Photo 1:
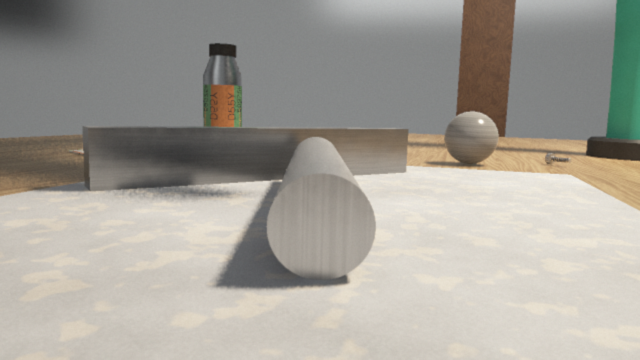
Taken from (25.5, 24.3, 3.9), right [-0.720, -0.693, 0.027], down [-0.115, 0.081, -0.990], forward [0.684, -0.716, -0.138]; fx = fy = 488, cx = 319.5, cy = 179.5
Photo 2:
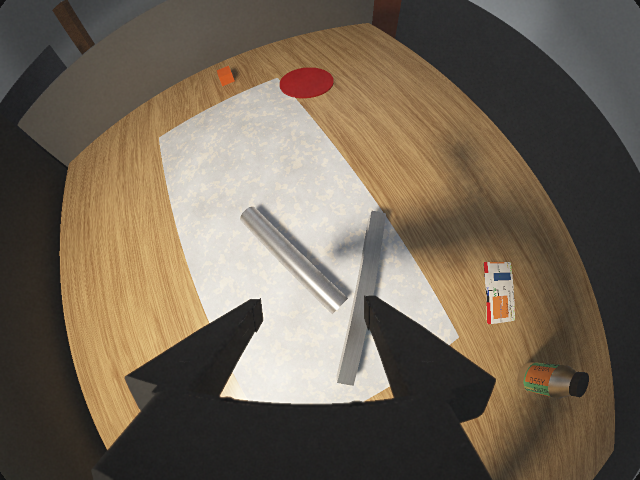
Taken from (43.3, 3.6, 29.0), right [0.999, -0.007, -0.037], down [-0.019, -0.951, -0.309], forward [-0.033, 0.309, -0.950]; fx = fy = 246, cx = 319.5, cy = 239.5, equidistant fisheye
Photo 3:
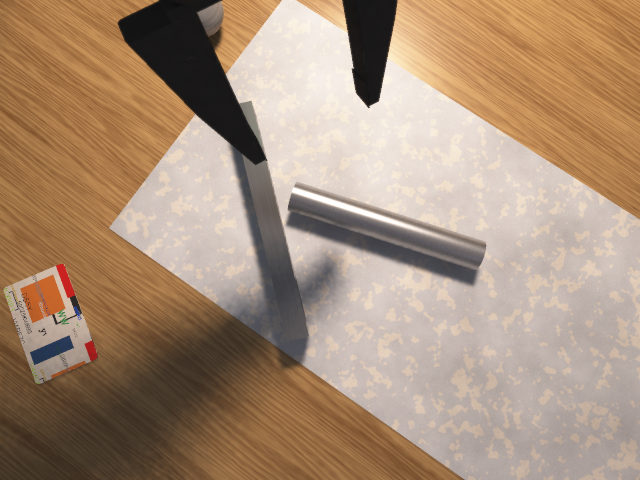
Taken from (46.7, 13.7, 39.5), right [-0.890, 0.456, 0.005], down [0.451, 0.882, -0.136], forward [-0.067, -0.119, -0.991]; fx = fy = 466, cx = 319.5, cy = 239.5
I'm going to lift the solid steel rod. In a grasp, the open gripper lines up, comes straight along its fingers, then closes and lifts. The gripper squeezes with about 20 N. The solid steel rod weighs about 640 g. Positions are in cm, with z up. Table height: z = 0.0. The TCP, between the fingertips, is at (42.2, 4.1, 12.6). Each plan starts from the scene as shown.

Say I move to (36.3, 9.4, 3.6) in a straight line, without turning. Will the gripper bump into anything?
No

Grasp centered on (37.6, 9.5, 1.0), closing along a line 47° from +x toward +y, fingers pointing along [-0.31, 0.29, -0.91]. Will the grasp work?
Yes

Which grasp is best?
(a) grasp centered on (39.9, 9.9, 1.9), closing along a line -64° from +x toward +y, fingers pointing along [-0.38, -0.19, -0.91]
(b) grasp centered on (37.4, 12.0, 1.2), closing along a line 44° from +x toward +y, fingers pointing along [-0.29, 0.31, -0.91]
(b)

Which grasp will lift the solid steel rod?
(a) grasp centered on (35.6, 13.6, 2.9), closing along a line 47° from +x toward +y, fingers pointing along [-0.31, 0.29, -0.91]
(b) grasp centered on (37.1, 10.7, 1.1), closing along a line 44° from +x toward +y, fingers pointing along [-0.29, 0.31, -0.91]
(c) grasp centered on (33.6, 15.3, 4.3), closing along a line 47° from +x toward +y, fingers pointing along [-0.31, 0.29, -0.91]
(b)

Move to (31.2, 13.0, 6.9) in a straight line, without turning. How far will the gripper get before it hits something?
All the way
